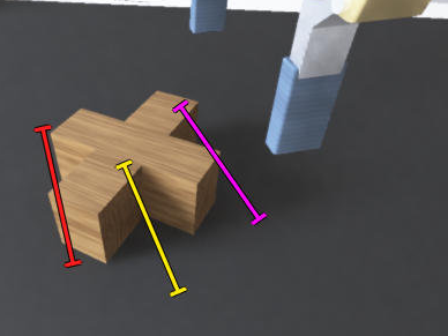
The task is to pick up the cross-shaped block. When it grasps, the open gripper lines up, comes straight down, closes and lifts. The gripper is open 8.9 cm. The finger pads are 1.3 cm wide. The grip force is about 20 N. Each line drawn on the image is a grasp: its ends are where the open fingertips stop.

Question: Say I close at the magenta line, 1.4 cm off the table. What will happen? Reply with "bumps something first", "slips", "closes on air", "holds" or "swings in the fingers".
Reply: slips
